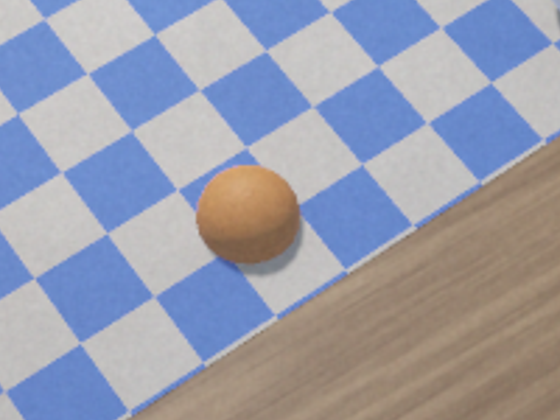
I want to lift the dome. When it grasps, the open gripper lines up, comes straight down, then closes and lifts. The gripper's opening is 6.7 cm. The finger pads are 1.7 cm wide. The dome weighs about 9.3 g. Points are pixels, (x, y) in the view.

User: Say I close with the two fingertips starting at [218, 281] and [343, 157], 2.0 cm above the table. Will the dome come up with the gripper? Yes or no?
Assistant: No
